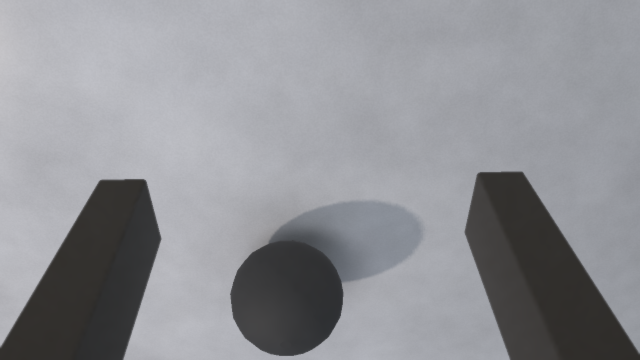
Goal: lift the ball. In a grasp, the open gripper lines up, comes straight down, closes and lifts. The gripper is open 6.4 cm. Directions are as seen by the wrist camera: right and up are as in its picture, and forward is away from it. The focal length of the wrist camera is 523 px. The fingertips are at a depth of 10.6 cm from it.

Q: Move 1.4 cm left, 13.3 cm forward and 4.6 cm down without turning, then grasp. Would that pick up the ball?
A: Yes.

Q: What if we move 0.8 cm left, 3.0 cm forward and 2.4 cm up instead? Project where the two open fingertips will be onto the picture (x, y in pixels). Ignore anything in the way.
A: [159, 111] and [407, 107]

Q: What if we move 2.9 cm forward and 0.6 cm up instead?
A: [189, 179] and [438, 174]
